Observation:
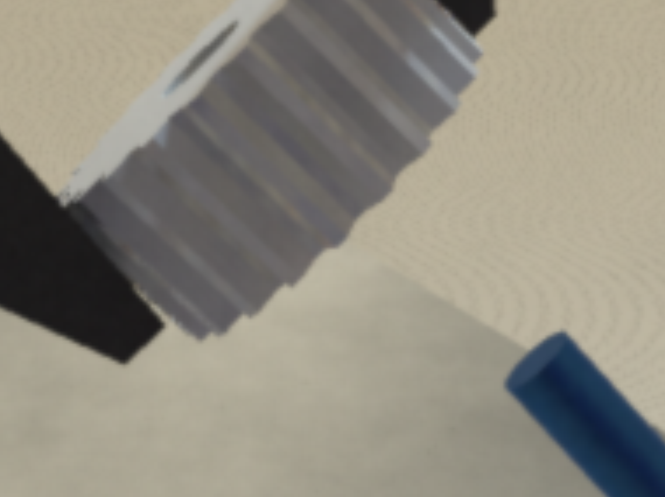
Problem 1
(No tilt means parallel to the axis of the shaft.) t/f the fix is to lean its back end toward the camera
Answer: false
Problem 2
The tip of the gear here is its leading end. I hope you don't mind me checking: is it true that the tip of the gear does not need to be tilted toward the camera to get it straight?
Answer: No
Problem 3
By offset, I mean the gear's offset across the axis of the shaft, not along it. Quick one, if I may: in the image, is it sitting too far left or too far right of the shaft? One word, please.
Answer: left
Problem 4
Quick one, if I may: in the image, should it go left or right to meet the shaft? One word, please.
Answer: right
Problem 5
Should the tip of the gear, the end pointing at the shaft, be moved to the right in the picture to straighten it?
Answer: No
